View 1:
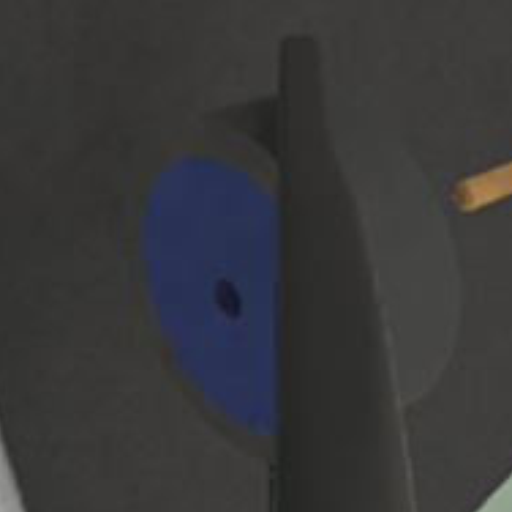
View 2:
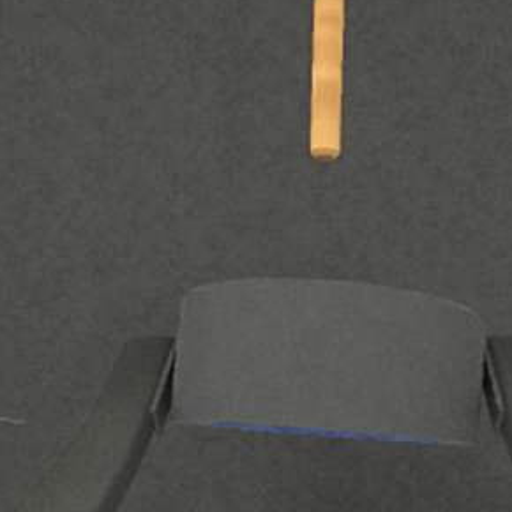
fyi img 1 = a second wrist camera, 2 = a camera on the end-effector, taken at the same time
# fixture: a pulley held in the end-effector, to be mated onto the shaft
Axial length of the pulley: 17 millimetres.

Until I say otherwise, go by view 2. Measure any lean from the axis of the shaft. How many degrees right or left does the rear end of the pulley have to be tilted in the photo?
3° right.
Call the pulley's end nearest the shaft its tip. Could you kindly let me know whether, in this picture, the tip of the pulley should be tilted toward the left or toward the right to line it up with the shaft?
The tip should be tilted toward the left.
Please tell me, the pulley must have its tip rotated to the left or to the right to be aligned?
To the left.
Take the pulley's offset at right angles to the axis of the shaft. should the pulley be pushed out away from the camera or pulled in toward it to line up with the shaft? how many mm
pulled in toward the camera, 1.4 mm
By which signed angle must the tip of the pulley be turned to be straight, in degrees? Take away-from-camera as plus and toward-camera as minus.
-5°
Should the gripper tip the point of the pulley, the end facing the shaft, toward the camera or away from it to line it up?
Toward the camera
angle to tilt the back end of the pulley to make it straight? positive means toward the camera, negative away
-5°
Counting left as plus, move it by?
1.9 mm
